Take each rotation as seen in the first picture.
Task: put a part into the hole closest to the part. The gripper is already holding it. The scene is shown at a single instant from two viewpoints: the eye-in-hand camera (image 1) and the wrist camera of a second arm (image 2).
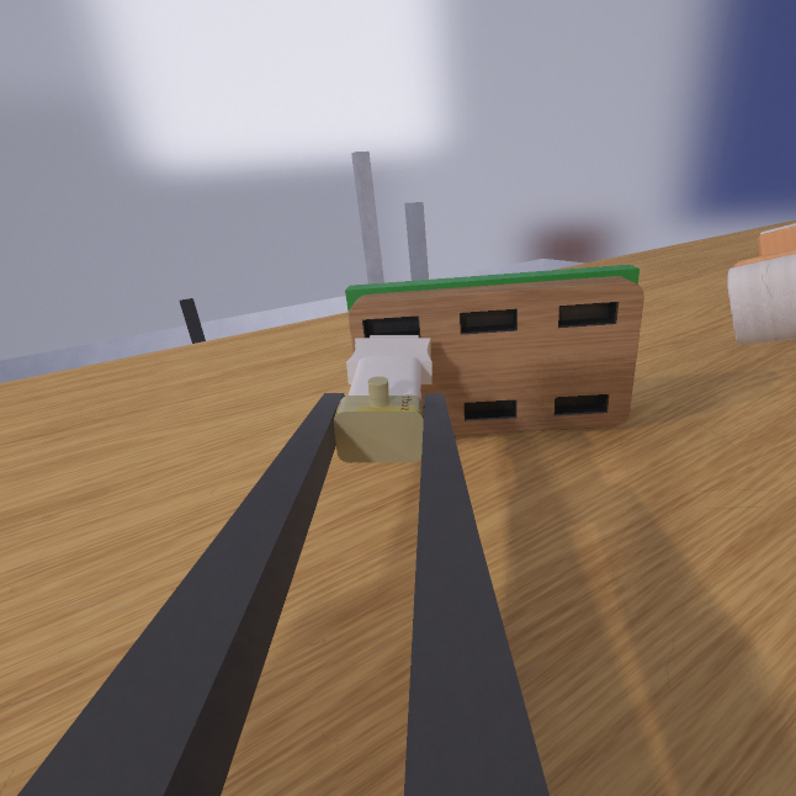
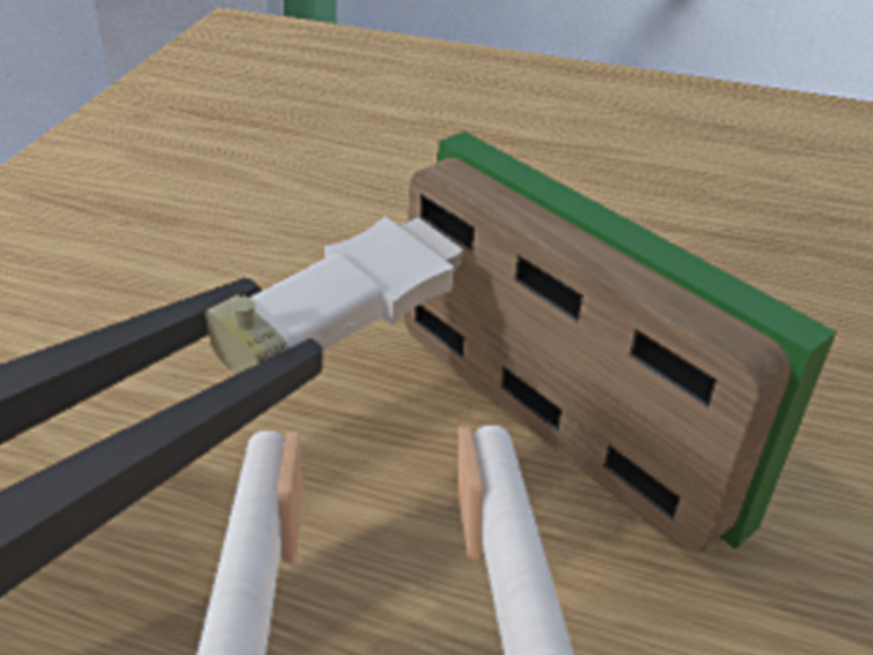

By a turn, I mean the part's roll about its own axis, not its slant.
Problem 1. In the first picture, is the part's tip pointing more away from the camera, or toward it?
Away
